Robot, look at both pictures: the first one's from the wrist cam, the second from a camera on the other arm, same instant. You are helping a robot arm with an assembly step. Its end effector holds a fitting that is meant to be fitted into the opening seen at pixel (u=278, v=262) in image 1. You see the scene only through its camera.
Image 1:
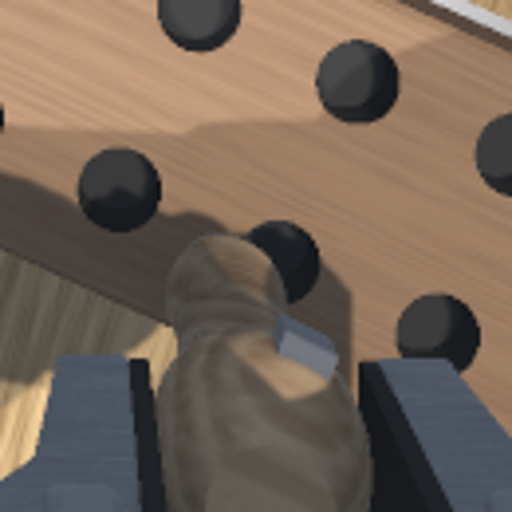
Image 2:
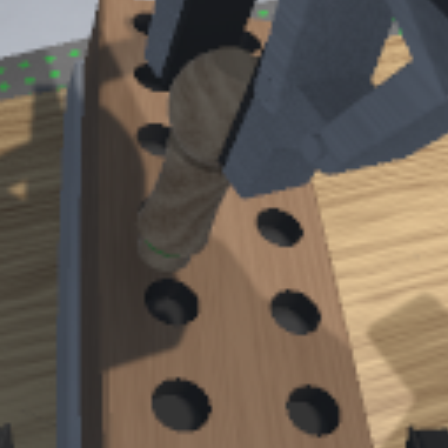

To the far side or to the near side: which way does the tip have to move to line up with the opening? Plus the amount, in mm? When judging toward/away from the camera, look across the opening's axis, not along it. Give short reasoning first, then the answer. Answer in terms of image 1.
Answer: Image 1: tip at [220, 276], opening at [278, 262]
Image 2: tip at [163, 252], opening at [172, 301]
Let g be the gap along the axis, d the offset away from image 1's camera, and s the offset to the right in image 1
s ≈ -9.4 mm
In image 1 it looks -1.2 mm out along the axis: 0.49 g + 0.87 d + 0.05 s = -1.2
In image 2 it looks 10.1 mm out along the axis: 0.62 g - 0.71 d - 0.33 s = 10.1
Solving: g = 6.3 mm, d = -4.4 mm
Answer: 4.4 mm to the far side
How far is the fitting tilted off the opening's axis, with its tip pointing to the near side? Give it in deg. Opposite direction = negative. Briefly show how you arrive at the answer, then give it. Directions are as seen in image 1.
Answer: If it were straight, the fitting would be seen about 29° from end-on
It's seen about 22° from end-on
Its back end leans 29 - 22 = 7° to the near side, so its tip points to the far side
Answer: -7
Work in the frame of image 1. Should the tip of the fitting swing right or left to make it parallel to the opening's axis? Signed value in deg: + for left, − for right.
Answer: 1
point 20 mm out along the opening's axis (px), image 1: [308, 337]
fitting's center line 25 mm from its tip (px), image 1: [238, 359]
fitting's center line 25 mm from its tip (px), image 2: [195, 175]
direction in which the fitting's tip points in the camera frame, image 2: [-0.34, 0.71, 0.62]
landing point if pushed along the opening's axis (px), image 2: [157, 268]
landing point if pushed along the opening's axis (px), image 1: [214, 255]
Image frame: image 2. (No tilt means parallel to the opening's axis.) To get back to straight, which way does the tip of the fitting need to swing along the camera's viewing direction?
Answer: Away from the camera
